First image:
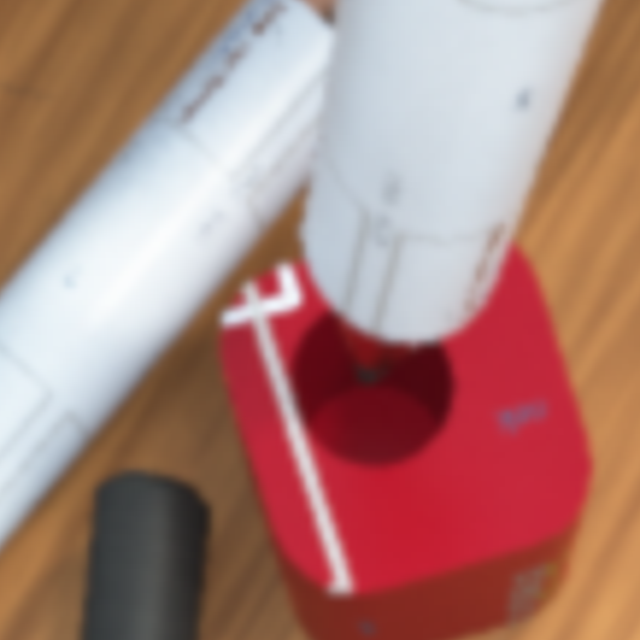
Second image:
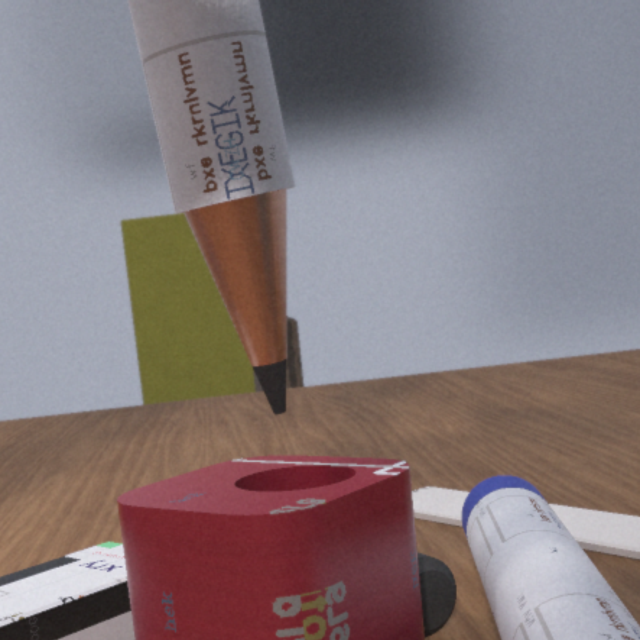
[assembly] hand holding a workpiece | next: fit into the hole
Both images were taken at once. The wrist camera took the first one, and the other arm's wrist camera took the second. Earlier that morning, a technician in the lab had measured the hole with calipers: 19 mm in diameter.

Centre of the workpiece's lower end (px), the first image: (367, 374)
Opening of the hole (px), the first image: (371, 383)
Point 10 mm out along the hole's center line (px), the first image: (370, 348)
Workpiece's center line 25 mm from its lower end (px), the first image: (392, 278)
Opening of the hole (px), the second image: (294, 477)
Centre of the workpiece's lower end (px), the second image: (279, 413)
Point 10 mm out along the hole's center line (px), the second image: (288, 414)
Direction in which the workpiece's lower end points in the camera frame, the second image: [0.21, 0.96, 0.20]
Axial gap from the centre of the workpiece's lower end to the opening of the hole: 10.0 mm
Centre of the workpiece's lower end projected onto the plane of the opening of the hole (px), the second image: (286, 475)
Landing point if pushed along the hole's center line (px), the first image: (369, 407)
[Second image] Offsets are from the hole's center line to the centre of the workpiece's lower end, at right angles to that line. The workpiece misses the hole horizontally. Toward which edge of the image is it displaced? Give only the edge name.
left
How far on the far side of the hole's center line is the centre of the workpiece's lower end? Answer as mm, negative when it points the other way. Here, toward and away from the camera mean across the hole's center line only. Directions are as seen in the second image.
2.5
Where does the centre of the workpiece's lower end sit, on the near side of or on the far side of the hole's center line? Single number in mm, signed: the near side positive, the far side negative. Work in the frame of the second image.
-2.5
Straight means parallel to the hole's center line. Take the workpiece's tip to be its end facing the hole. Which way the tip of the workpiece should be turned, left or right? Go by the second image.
It should be turned to the left.
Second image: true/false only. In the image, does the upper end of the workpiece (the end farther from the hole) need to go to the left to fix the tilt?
false
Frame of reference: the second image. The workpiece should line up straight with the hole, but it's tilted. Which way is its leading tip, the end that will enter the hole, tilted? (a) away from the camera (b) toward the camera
a
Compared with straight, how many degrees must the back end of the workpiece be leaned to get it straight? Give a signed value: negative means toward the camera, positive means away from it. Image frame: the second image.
+4°
